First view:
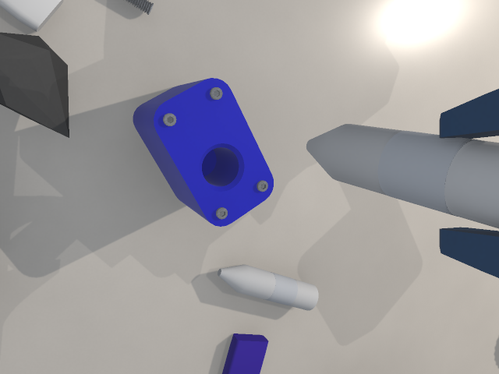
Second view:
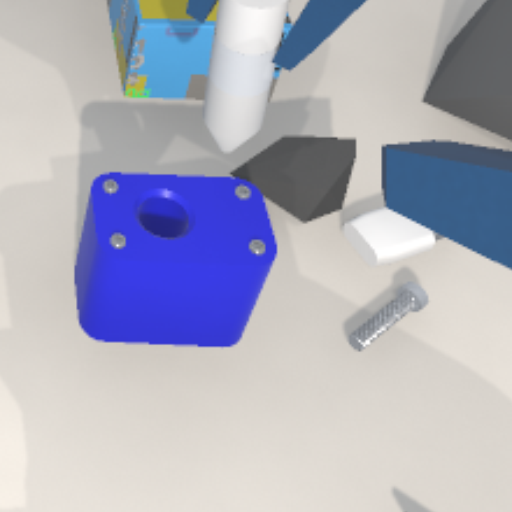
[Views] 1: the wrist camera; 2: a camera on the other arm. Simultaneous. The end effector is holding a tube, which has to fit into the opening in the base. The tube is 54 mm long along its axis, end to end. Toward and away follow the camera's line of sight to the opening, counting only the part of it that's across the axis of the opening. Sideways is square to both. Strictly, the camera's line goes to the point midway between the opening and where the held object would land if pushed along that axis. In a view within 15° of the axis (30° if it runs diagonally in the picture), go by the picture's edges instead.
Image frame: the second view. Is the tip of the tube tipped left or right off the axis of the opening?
right

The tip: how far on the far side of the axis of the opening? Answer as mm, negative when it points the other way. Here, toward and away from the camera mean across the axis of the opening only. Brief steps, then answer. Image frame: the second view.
The second view: tip at (226, 147), opening at (164, 213)
The first view: tip at (311, 145), opening at (222, 167)
Let g be the gap along the axis, d the offset away from the second view's camera, and s the offset to the right in the second view
s ≈ 9.5 mm
In the second view it looks 19.4 mm out along the axis: 0.63 g + 0.78 d - 0.02 s = 19.4
In the first view it looks 19.4 mm out along the axis: 0.38 g - 0.83 d - 0.41 s = 19.4
Solving: g = 42.0 mm, d = -8.8 mm
Answer: -8.8

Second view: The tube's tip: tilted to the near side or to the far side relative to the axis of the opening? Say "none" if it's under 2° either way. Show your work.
If it were straight, the tube would be seen about 44° from end-on
It's seen about 37° from end-on
Its back end leans 44 - 37 = 7° to the near side, so its tip points to the far side
Answer: far side

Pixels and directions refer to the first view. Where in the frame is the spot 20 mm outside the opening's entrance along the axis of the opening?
(246, 175)

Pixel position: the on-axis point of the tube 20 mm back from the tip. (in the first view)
(373, 158)

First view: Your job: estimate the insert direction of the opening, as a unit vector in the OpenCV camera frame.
[-0.42, -0.16, 0.90]

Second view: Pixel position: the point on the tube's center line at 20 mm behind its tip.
(236, 93)

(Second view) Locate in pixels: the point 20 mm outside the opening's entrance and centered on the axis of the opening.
(177, 166)

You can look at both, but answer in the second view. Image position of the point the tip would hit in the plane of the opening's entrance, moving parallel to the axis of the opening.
(191, 251)

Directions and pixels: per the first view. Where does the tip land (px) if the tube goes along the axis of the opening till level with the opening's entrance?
(243, 136)

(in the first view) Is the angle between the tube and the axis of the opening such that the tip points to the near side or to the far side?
near side

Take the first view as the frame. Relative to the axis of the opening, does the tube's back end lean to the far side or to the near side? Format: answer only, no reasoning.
far side
